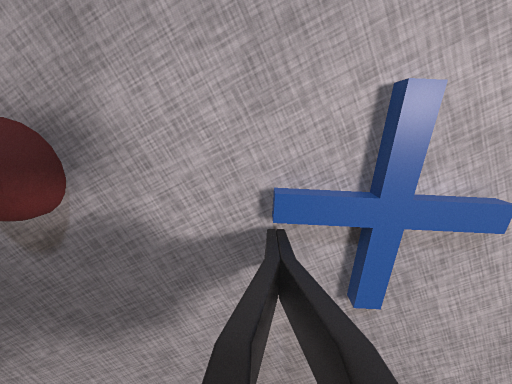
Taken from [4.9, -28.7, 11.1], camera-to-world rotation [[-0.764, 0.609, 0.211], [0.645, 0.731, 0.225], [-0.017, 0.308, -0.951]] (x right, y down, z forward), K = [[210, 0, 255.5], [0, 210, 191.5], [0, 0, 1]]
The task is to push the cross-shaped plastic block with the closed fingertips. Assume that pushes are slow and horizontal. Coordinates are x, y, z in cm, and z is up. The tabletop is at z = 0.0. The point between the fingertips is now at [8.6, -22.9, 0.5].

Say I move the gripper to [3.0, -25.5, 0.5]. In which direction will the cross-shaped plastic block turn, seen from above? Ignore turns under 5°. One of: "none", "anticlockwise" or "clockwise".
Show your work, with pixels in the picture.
The push goes from [275, 247] to [330, 150].
In the picture, it goes mostly up.
The center of mass is at [386, 210].
The push's line passes left of the center of mass.
Pushing up, left of the center of mass, turns it clockwise.
Answer: clockwise
